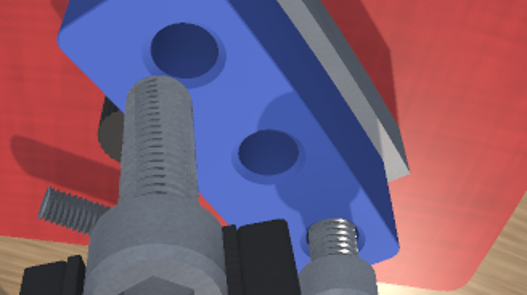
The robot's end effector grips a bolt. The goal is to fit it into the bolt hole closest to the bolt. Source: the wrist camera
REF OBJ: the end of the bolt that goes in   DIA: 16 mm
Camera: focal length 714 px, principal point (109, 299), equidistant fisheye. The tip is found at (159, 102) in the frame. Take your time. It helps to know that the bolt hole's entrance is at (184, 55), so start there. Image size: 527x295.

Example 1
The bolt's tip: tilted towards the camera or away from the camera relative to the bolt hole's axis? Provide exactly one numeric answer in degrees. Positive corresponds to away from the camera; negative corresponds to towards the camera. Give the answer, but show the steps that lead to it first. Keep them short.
If it were straight, the bolt would be seen about 38° from end-on
It's seen about 29° from end-on
Its rear end leans 38 - 29 = 9° towards the camera, so its tip points away from the camera
=> +9
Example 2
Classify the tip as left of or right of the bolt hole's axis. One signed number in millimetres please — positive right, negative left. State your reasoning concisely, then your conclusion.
Tip at (159, 102), bolt hole at (184, 55)
Gap along the axis ≈ 18.7 mm
Pushed straight in, it lands at (164, 59)
Its miss has a component of 19.2 px left
Scale that way ≈ 3.93 px/mm
Offset = 19.2 / 3.93 = 4.9 mm
=> -4.9
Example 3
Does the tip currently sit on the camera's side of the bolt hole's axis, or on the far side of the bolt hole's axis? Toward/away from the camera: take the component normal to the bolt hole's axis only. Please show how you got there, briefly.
Tip at (159, 102), bolt hole at (184, 55)
Gap along the axis ≈ 18.7 mm
Pushed straight in, it lands at (164, 59)
Its miss has a component of 5.5 px away from the camera
Scale that way ≈ 3.18 px/mm
Offset = 5.5 / 3.18 = 1.7 mm
=> Far side
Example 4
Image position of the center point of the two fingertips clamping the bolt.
(157, 260)
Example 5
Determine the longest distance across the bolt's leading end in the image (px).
61
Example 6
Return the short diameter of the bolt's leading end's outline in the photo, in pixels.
52
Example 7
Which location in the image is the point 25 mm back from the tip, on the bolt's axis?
(158, 160)
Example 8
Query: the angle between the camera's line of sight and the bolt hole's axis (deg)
34
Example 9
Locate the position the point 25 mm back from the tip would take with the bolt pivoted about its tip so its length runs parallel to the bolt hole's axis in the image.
(150, 174)
